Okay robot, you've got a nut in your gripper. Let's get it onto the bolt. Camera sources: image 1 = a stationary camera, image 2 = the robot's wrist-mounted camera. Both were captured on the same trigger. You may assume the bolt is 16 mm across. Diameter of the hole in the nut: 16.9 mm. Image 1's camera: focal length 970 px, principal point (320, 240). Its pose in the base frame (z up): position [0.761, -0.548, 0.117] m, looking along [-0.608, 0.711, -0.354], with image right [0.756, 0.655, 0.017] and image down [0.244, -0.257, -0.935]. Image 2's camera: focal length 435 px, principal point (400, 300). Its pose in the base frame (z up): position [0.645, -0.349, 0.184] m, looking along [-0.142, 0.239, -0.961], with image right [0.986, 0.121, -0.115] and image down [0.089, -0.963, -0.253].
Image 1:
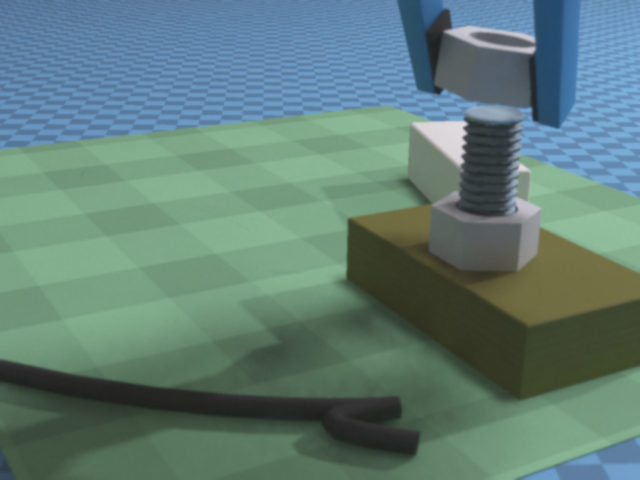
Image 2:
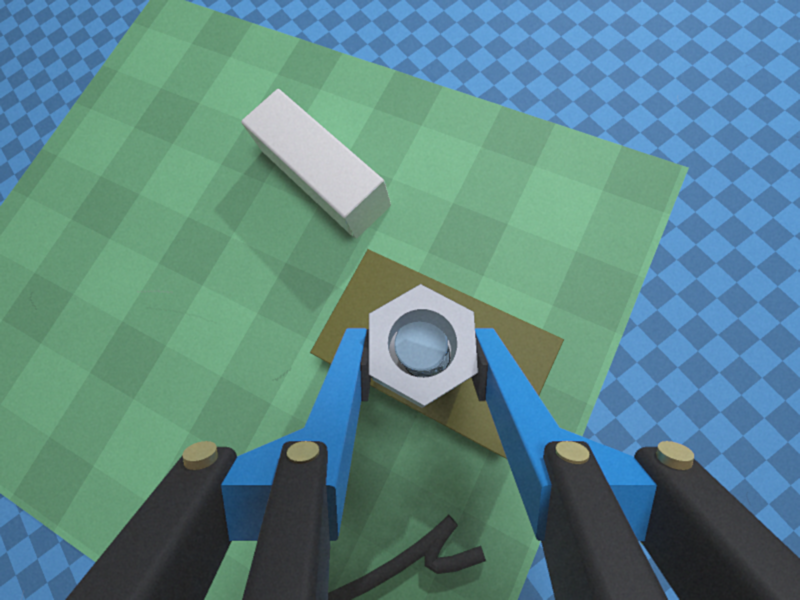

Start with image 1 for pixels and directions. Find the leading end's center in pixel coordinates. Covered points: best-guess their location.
(491, 92)
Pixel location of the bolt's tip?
(494, 112)
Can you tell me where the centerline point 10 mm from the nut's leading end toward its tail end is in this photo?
(499, 53)
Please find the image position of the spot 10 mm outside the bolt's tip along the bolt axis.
(497, 73)
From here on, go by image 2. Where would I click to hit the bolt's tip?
(420, 343)
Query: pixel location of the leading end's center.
(420, 351)
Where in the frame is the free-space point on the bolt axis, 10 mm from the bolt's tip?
(418, 337)
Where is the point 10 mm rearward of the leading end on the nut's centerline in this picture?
(421, 345)
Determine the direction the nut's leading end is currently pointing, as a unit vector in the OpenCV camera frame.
[0.00, 0.28, 0.96]
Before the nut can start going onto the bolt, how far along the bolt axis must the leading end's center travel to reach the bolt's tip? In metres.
0.0058 m
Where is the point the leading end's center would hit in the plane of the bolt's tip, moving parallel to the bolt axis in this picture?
(421, 354)
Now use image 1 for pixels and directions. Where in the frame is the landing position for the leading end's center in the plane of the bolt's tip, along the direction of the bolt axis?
(489, 114)
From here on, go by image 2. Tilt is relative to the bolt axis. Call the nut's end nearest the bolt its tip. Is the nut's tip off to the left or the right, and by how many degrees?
The left, 7°
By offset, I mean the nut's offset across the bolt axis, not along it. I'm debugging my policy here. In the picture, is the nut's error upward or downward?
Downward
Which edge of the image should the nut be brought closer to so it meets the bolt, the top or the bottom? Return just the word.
top
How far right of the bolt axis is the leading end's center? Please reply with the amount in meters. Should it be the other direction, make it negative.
0.0002
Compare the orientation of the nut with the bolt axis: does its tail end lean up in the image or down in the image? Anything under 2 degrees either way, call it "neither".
neither
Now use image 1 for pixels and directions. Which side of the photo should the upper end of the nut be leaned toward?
The left.
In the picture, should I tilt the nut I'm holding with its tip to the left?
No
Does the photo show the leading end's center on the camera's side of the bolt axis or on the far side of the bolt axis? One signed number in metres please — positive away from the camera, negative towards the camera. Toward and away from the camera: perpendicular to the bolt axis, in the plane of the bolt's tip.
-0.0031
